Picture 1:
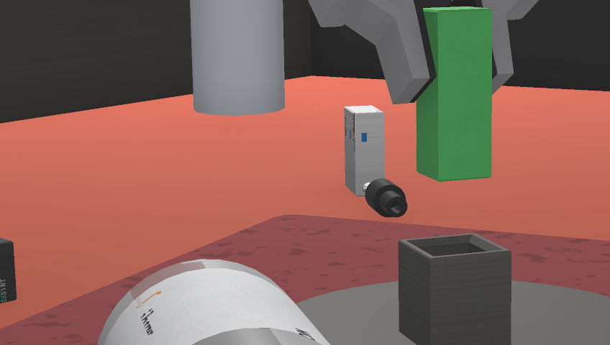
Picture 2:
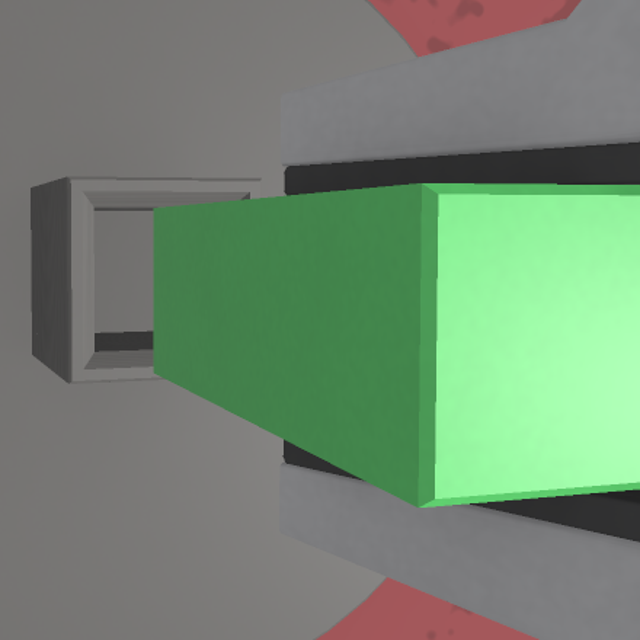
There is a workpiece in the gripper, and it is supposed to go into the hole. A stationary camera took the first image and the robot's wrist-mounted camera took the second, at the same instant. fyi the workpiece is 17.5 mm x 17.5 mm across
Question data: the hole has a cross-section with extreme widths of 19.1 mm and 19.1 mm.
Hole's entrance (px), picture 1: [453, 245]
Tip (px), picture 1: [453, 175]
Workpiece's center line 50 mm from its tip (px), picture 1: [453, 13]
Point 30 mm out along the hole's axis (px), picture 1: [453, 150]
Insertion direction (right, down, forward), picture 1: [0.02, 0.98, 0.17]
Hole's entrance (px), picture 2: [168, 279]
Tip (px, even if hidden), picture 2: [228, 288]
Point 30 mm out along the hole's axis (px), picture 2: [257, 293]
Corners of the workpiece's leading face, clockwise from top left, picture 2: [157, 213], [298, 213], [297, 360], [157, 366]
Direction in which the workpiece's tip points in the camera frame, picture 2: [-0.24, -0.04, 0.97]
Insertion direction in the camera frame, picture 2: [-0.24, -0.04, 0.97]
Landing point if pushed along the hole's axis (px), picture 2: [168, 279]
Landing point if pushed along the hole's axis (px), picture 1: [453, 245]
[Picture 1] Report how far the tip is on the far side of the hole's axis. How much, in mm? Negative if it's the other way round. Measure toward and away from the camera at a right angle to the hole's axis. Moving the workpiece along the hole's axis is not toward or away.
0.0
